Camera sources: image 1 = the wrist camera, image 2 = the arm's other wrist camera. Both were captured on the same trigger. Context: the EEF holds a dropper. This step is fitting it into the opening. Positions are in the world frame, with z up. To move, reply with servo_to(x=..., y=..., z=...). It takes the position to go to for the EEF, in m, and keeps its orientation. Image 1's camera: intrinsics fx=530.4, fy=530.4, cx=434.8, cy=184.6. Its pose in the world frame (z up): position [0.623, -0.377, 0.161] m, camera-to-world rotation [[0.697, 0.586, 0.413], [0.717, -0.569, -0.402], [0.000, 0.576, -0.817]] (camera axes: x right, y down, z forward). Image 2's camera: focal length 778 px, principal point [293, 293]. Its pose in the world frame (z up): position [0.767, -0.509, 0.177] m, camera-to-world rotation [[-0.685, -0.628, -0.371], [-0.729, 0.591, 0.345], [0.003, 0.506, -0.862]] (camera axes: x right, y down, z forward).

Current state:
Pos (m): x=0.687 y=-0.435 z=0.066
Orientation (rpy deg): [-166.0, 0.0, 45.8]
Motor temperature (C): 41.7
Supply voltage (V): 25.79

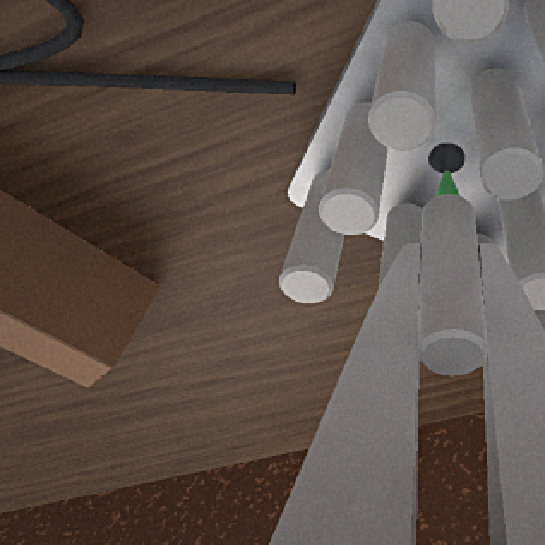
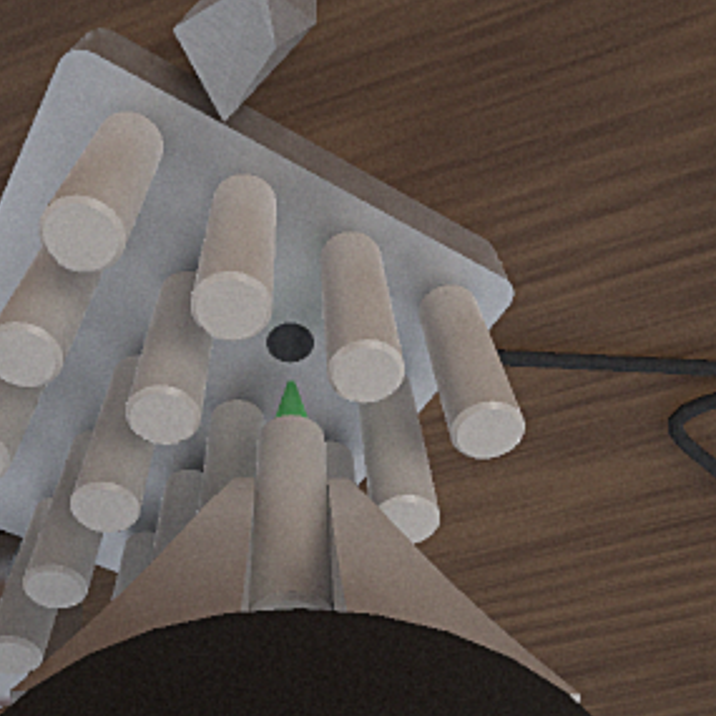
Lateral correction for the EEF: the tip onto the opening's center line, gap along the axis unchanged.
servo_to(x=0.689, y=-0.437, z=0.066)

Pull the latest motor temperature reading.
41.7 C
